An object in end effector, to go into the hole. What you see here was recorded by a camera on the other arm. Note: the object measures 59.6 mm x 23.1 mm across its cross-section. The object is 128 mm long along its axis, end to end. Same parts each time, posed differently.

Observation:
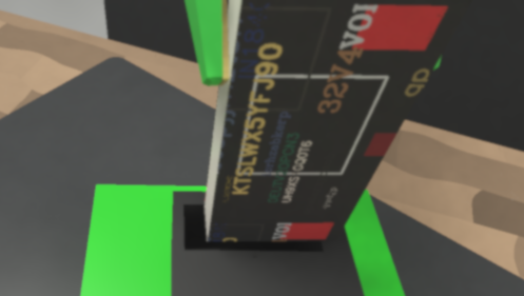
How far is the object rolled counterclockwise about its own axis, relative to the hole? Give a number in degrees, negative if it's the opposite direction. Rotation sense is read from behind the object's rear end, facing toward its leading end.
1
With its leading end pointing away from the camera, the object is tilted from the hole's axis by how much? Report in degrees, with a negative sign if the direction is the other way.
0
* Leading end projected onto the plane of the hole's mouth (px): [268, 223]

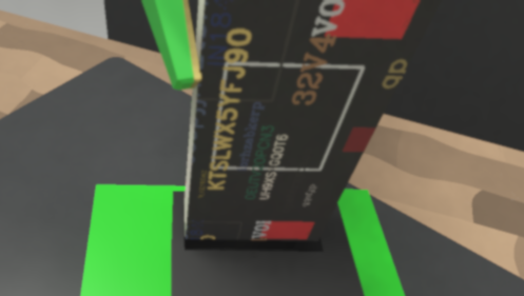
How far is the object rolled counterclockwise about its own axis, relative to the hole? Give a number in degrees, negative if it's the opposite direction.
0
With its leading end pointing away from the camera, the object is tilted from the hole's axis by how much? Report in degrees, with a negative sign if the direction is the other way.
0
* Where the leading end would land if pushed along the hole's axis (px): [247, 228]

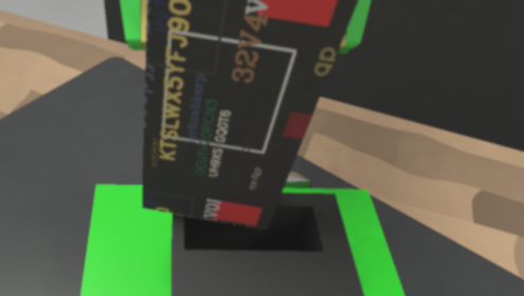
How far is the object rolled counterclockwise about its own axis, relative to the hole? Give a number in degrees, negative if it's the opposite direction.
-9
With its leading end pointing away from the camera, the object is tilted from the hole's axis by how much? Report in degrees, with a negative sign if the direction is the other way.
-2
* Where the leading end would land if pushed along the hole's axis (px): [206, 205]

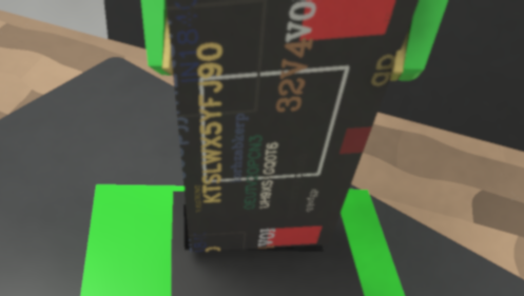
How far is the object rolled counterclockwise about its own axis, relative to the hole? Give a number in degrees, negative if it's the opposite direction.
0
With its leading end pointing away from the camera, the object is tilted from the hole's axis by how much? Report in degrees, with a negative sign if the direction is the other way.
2
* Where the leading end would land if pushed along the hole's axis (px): [252, 239]

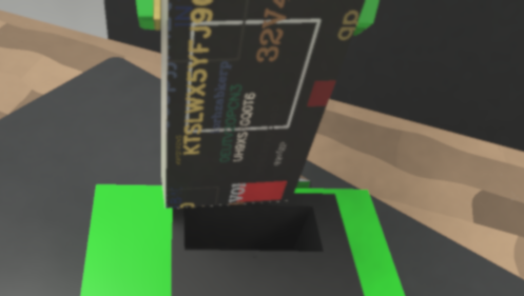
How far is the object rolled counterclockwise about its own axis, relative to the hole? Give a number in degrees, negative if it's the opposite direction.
6
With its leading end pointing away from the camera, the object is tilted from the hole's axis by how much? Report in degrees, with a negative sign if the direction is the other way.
0
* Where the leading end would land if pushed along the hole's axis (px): [223, 198]

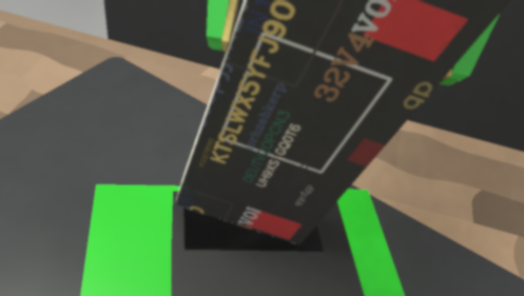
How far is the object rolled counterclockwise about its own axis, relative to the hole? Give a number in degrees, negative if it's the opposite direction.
-13
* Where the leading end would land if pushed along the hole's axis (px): [238, 217]

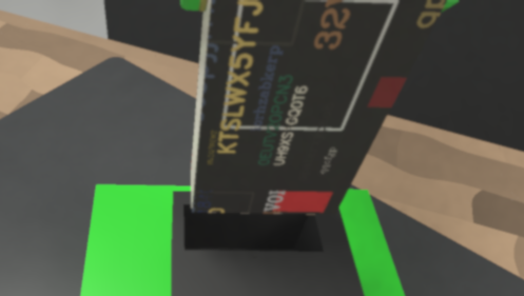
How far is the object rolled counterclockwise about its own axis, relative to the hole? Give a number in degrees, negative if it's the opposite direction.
0
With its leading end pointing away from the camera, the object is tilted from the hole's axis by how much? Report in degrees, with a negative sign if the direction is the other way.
0
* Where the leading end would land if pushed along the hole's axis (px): [251, 227]

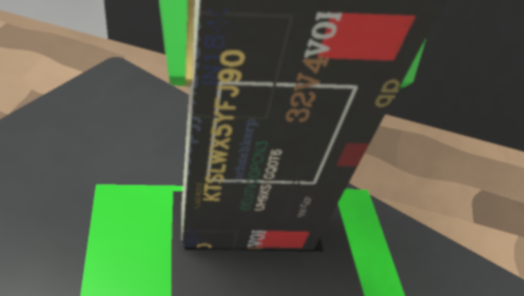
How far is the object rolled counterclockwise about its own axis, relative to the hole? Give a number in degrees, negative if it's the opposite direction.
0
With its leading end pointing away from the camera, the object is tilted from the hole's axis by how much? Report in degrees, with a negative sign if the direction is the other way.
1
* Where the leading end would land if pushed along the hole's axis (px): [244, 231]
